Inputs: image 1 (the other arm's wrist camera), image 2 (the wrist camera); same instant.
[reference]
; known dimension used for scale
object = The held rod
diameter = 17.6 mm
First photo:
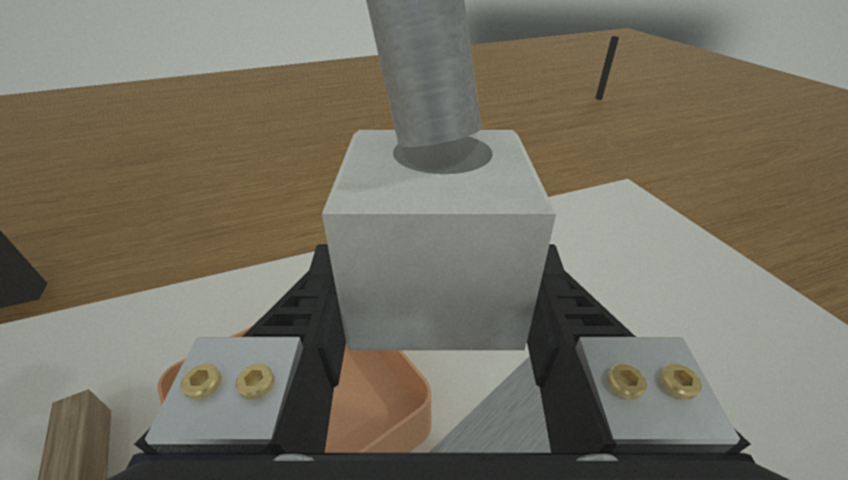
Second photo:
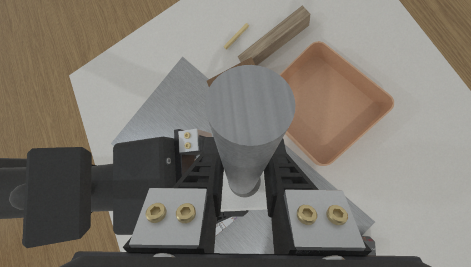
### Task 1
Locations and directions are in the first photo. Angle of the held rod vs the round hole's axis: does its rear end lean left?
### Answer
yes

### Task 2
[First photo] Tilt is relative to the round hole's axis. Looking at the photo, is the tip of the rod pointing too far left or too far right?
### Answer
It's pointing too far right.

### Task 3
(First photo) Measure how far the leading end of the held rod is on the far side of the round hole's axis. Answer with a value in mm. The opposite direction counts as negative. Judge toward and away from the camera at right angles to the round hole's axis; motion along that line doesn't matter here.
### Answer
-0.6

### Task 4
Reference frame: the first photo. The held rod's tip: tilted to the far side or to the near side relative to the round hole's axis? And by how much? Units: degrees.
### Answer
near side, 12.0°

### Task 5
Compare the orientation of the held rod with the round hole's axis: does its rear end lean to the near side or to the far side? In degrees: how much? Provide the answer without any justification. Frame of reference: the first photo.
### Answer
far side, 12.0°
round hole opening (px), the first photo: (442, 151)
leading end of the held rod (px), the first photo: (439, 135)
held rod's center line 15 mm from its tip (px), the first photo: (425, 57)
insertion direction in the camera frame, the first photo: [0.00, 0.80, 0.60]
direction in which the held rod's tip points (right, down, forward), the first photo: [0.19, 0.89, 0.41]
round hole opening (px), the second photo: (244, 180)
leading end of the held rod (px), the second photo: (242, 179)
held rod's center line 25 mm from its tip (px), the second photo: (242, 172)
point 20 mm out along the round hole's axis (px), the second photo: (237, 182)
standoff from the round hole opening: 3.8 mm
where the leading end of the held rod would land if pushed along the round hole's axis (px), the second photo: (243, 179)
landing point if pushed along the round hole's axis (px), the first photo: (439, 152)
